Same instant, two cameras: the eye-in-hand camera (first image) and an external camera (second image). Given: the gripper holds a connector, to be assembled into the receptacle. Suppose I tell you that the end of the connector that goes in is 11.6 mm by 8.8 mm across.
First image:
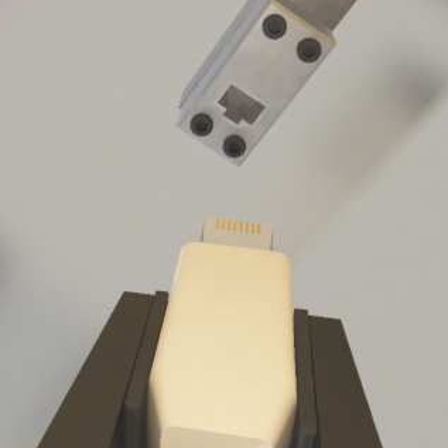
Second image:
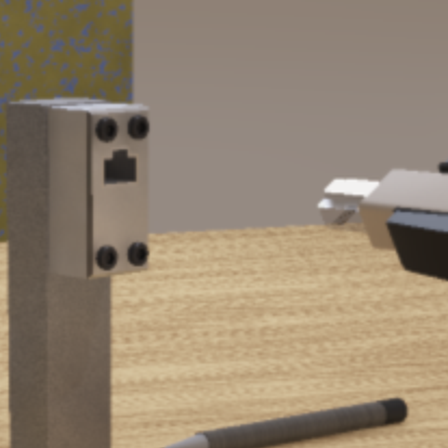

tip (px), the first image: (237, 236)
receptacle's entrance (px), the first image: (241, 104)
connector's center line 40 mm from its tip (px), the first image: (220, 403)
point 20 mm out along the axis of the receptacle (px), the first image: (240, 130)
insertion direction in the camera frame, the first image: [0.11, -0.36, 0.93]
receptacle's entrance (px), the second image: (120, 170)
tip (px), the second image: (335, 203)
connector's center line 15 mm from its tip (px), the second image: (383, 208)
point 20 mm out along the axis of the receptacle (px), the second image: (169, 175)
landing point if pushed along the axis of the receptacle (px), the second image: (124, 181)
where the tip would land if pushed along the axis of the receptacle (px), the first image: (243, 93)
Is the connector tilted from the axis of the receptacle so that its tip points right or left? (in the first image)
right
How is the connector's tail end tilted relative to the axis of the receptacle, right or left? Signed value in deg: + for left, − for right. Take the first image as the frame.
1.6
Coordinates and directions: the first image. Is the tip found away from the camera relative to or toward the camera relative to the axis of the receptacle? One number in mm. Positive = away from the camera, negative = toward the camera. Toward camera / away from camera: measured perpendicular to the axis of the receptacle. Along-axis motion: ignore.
-3.4
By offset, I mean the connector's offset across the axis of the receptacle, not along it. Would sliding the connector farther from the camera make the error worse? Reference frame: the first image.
No
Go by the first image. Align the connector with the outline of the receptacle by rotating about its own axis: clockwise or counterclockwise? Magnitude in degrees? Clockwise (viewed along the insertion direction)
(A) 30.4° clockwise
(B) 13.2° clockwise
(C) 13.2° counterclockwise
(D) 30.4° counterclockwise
A
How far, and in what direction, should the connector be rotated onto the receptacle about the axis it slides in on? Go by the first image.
30.4 degrees clockwise
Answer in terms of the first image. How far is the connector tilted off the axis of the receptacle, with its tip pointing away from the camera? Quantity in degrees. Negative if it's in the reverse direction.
1.6
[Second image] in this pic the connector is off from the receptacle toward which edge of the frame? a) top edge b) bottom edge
b
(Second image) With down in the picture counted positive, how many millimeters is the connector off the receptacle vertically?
2.7 mm
